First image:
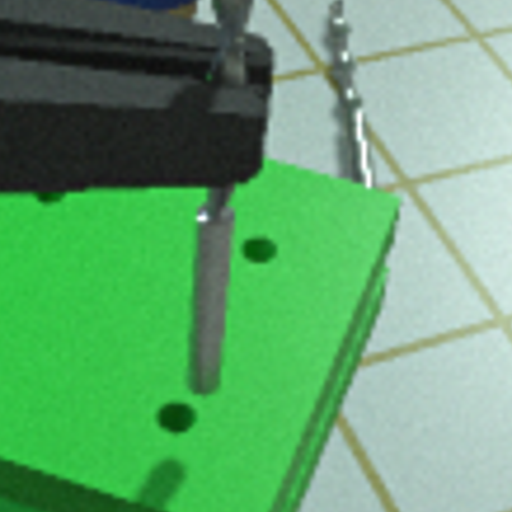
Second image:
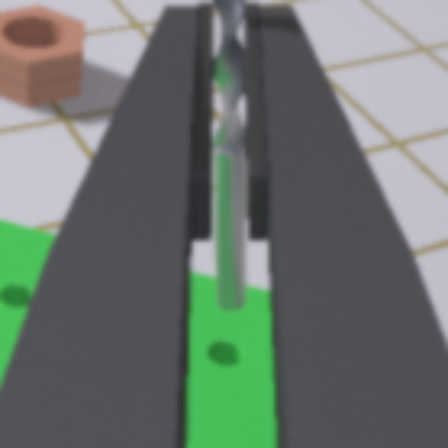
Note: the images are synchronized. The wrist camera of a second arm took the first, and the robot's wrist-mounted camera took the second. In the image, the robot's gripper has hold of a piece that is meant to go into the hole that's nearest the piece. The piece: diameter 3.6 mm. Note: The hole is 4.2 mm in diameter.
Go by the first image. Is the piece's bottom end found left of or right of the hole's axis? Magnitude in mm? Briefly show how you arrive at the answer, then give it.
Lower end at (202, 386), hole at (176, 417)
Gap along the axis ≈ 5.8 mm
Pushed straight in, it lands at (201, 419)
Its miss has a component of 25.0 px right
Scale that way ≈ 9.35 px/mm
Offset = 25.0 / 9.35 = 2.7 mm
Final answer: right, 2.7 mm
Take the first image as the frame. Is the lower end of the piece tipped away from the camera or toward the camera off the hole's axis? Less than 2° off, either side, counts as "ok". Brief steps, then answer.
Lower end at (202, 386)
30 mm back along its center line: (220, 150)
If it were straight, that would be at (212, 174)
The difference has a component of 27.0 px away from the camera
At about 7.52 px/mm, that's 27.0 / 7.52 = 3.6 mm
Its tail end leans asin(3.6 / 30) = 7° that way, so its lower end points toward the camera
Final answer: toward
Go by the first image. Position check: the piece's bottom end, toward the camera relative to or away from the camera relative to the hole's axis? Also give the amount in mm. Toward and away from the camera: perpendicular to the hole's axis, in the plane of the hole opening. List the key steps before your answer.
The first image: lower end at (202, 386), hole at (176, 417)
The second image: lower end at (230, 303), hole at (225, 353)
Let g be the gap along the axis, d the offset away from the first image's camera, and s the offset to the right in the first image
s ≈ 2.7 mm
In the first image it looks 3.3 mm out along the axis: 0.61 g + 0.79 d - 0.01 s = 3.3
In the second image it looks 6.0 mm out along the axis: 0.71 g - 0.14 d + 0.69 s = 6.0
Solving: g = 5.8 mm, d = -0.2 mm
Final answer: toward, 0.2 mm
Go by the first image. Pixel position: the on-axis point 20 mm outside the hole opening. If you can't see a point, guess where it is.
(179, 291)
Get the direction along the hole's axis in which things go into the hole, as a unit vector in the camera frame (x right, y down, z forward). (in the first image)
[-0.01, 0.52, 0.85]
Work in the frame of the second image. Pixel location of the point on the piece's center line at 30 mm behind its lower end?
(229, 88)
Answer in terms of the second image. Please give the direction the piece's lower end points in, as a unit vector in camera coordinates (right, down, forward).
[-0.01, 0.89, 0.46]
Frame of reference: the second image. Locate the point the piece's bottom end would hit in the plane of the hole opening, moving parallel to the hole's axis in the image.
(225, 337)
